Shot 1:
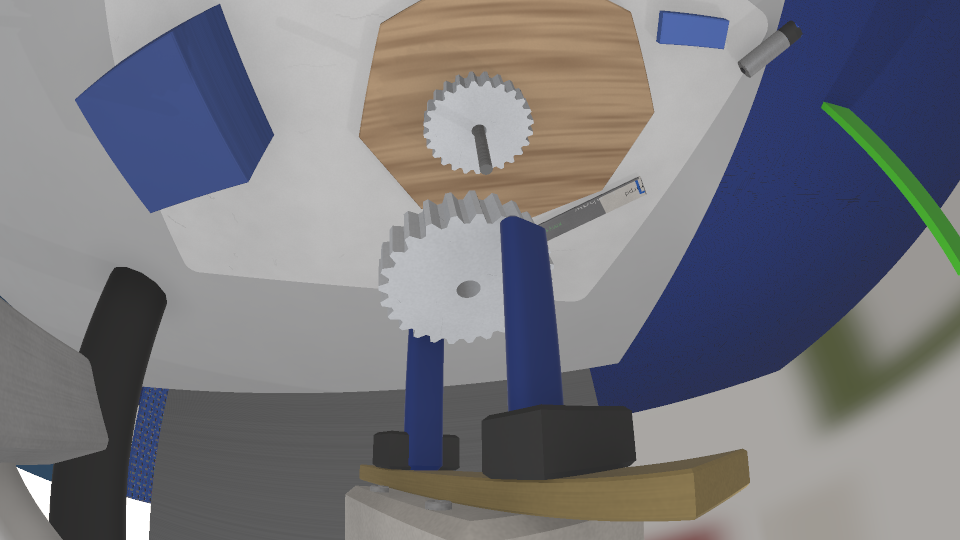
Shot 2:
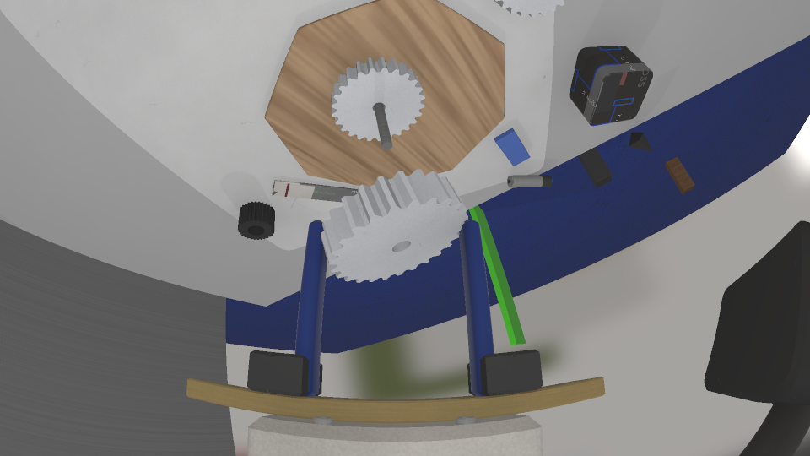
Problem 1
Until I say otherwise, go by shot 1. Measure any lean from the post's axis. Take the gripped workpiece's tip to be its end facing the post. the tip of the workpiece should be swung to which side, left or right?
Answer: right
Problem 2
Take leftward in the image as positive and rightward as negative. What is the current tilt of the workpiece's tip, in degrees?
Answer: 6°
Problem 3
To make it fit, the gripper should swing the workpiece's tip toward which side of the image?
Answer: Right
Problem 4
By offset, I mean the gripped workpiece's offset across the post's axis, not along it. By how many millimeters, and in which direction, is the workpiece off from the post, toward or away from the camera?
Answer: 2 mm toward the camera
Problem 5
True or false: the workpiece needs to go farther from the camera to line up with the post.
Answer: True
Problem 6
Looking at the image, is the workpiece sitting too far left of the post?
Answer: Yes
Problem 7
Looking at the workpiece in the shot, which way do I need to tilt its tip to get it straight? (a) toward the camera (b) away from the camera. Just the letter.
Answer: a
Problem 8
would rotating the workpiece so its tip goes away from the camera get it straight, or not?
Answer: no
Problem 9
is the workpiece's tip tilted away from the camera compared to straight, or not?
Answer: yes
